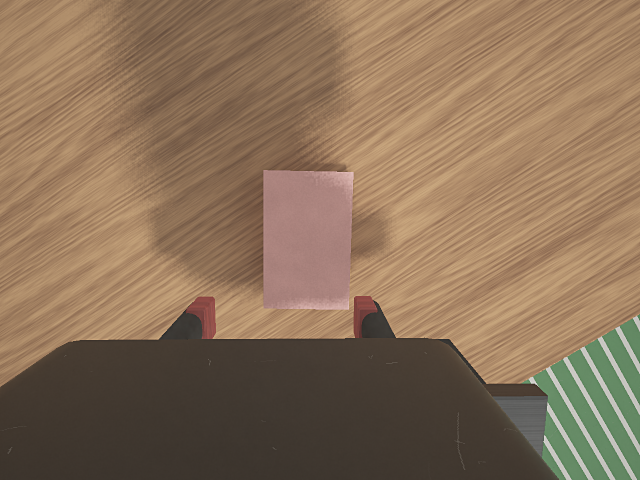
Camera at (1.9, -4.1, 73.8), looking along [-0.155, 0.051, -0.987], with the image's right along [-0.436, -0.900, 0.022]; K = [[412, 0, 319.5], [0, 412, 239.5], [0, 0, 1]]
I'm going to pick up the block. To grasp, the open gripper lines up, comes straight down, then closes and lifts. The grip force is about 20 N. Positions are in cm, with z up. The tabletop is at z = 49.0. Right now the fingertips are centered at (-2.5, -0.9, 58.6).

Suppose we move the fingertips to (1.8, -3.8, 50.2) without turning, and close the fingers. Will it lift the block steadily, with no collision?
Yes.

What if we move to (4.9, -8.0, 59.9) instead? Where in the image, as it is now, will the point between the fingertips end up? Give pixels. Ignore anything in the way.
(376, 32)

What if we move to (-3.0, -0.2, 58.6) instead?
(274, 333)
